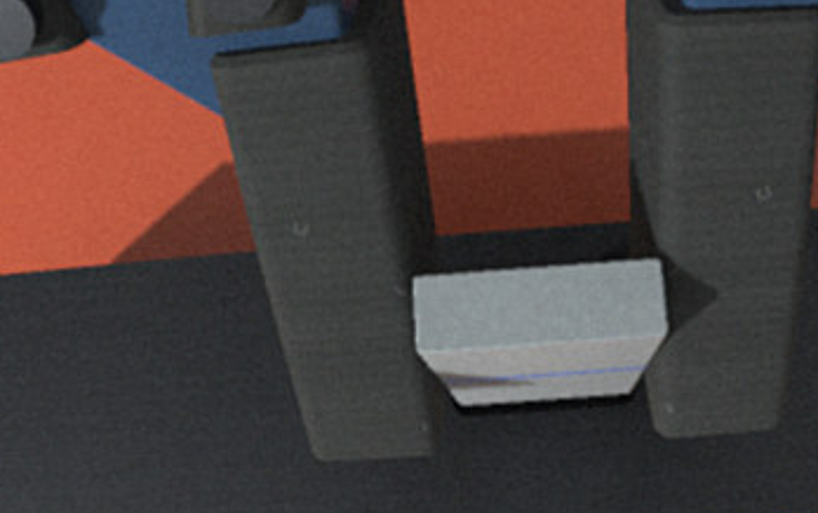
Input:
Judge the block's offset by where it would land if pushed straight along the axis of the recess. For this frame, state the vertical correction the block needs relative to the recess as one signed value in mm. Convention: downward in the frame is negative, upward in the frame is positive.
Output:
+1 mm
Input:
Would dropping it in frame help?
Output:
No
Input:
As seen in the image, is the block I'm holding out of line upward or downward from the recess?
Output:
downward
